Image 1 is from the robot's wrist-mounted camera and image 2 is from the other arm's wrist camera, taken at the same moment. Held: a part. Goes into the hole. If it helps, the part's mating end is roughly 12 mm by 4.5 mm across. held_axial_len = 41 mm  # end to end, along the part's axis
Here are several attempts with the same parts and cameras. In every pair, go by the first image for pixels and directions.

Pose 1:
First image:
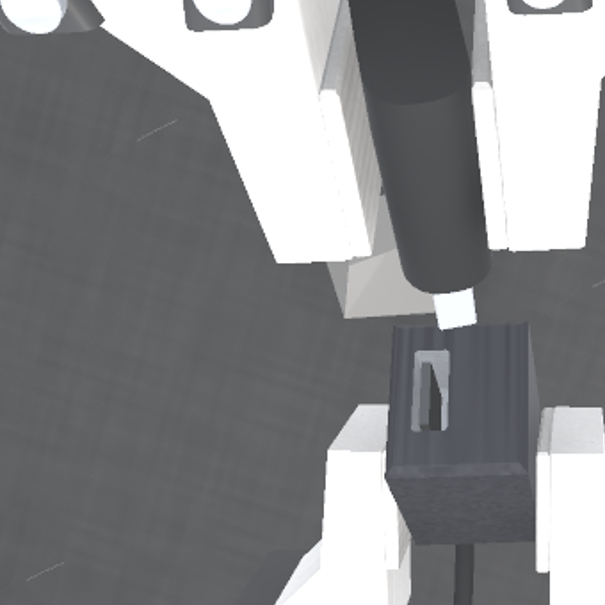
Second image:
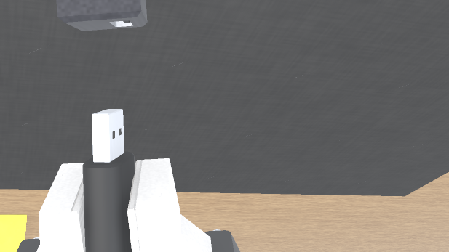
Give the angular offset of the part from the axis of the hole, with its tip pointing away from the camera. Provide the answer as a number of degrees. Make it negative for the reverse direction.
-0.9
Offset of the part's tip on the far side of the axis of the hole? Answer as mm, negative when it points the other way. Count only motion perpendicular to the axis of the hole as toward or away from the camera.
1.2
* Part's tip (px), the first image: (450, 286)
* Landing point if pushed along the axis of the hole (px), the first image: (470, 371)
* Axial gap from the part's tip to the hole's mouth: 22.1 mm

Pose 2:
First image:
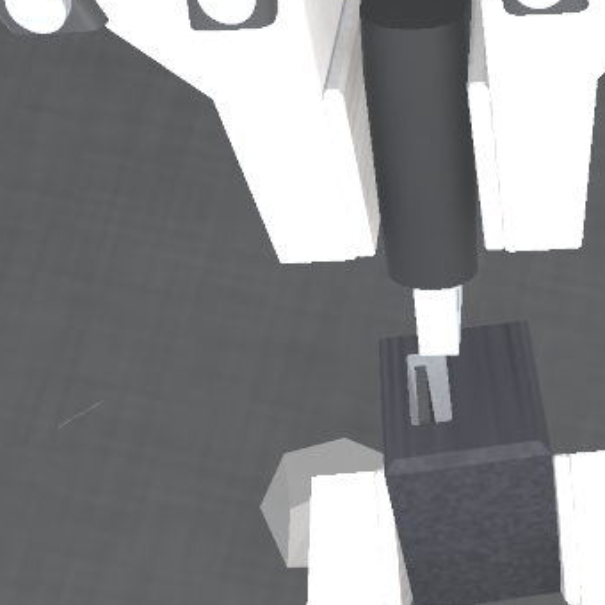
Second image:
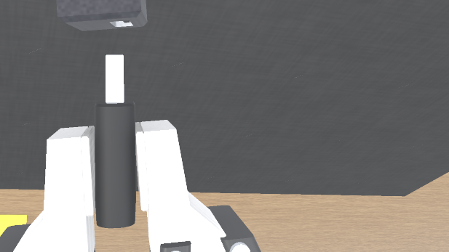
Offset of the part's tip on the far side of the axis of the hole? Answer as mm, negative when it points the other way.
2.3
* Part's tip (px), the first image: (441, 322)
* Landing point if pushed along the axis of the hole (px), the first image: (449, 370)
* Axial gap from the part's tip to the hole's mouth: 7.8 mm

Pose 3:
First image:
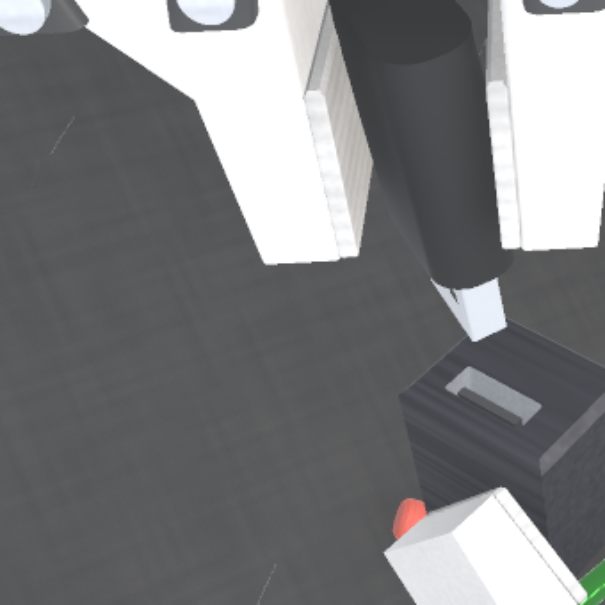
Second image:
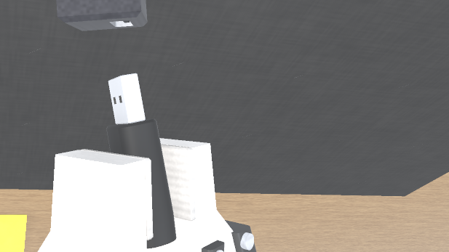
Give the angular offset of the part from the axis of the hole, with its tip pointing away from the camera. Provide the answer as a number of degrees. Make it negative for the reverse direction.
6.5
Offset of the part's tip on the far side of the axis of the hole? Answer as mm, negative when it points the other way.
3.2
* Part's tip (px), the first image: (468, 303)
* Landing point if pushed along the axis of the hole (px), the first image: (480, 380)
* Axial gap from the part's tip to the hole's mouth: 13.5 mm

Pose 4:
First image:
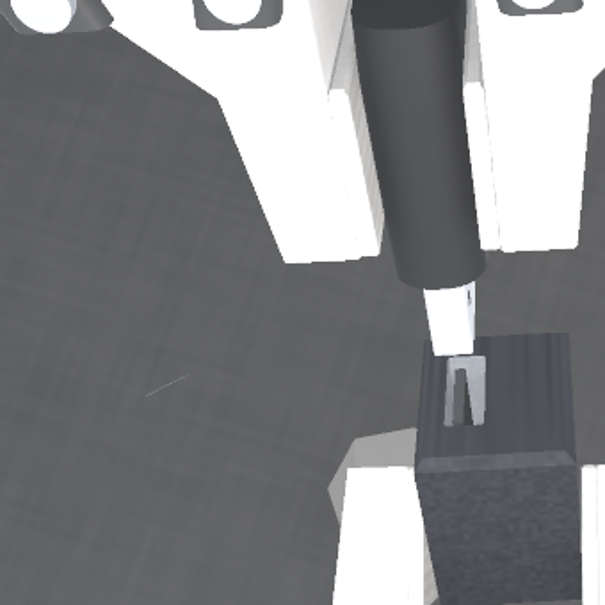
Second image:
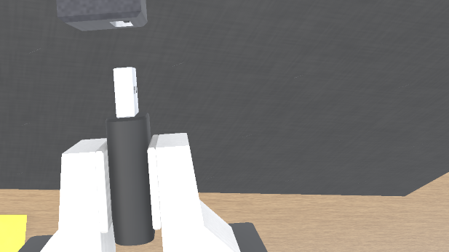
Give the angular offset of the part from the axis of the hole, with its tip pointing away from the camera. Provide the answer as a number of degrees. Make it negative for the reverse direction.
0.0
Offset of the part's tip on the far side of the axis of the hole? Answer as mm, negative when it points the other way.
0.0
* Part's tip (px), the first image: (455, 321)
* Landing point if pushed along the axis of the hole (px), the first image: (465, 389)
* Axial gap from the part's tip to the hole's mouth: 11.3 mm
